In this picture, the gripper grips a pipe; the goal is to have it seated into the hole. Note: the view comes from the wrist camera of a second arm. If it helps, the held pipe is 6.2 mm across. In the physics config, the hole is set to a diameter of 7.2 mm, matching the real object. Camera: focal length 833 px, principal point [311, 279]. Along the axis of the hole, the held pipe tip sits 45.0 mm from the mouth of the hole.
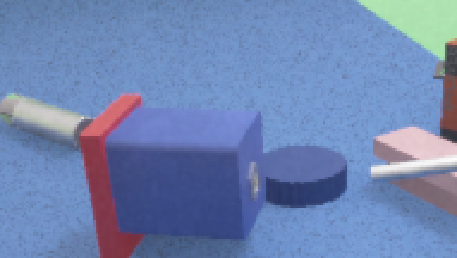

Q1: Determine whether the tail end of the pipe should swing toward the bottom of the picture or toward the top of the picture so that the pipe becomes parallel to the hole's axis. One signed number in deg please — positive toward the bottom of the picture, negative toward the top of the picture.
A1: 10.0
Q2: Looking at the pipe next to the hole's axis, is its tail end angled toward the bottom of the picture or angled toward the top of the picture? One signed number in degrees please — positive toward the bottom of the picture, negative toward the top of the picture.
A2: -10.0
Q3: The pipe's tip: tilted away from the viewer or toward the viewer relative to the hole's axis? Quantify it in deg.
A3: Hard to tell from this view: somewhere between 28.0° toward and 7.0° away. A closer look or another angle would help.
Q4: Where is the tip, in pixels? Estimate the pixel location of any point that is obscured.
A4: [371, 174]
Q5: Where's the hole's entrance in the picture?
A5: [256, 181]
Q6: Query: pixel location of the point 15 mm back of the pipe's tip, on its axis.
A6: [411, 169]
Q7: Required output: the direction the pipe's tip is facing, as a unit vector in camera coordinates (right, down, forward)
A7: [-0.97, 0.10, 0.22]
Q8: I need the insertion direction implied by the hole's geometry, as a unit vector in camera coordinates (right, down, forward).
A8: [-0.99, -0.07, 0.16]
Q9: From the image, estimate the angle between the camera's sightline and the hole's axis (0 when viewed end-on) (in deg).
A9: 76.9°
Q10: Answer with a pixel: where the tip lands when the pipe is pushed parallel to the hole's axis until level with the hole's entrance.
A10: [256, 169]
